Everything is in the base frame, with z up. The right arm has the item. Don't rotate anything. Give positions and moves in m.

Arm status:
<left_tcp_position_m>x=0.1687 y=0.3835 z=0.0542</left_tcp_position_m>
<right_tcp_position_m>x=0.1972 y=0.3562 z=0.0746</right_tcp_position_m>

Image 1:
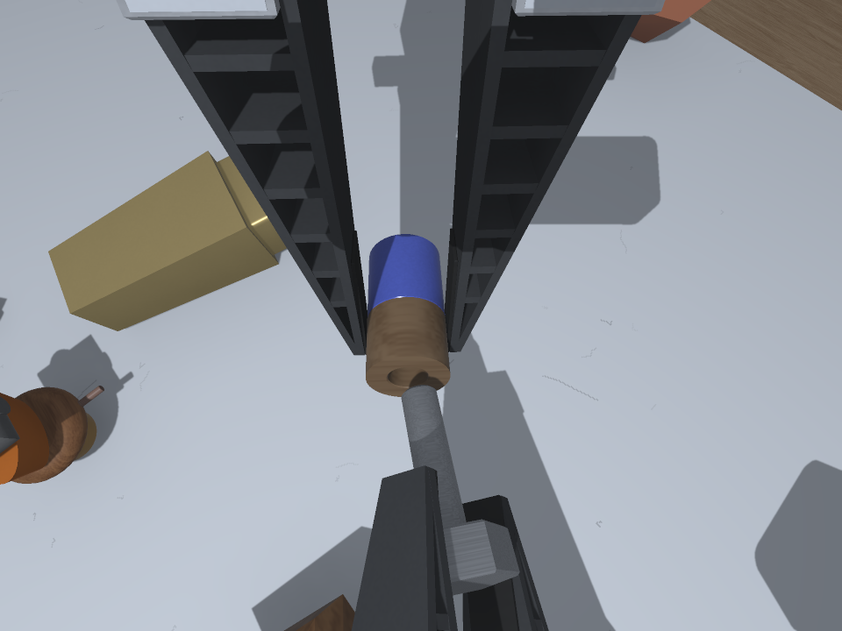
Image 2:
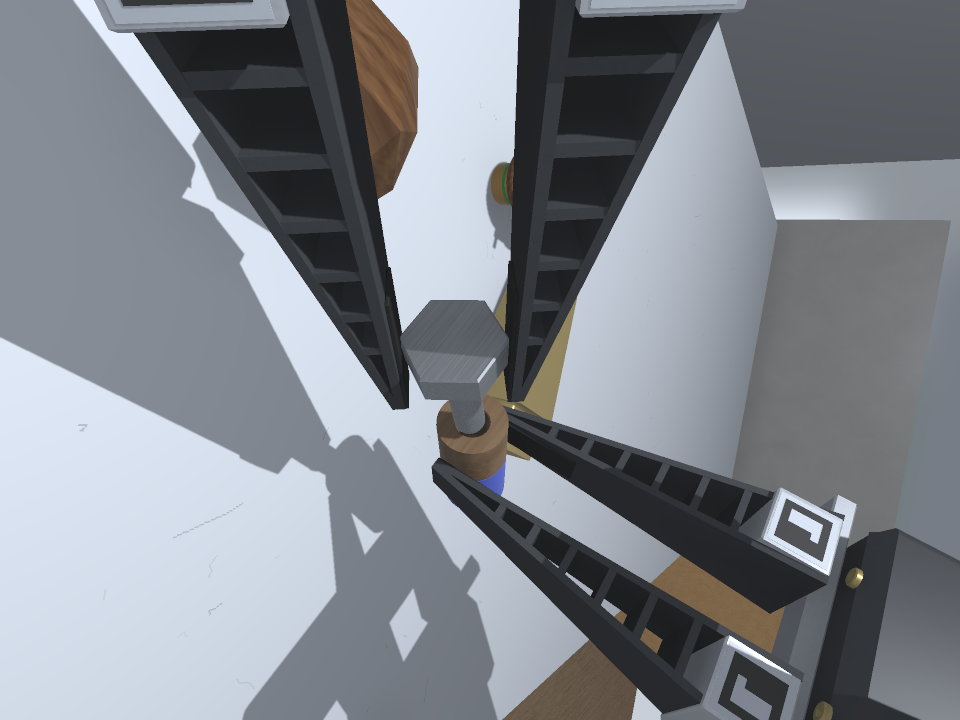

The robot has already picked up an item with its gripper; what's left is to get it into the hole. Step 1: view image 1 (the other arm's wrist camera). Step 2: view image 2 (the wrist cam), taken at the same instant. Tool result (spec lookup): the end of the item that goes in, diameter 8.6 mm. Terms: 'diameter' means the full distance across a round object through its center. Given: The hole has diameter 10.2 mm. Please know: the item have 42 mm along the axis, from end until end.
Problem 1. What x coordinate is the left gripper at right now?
0.1687
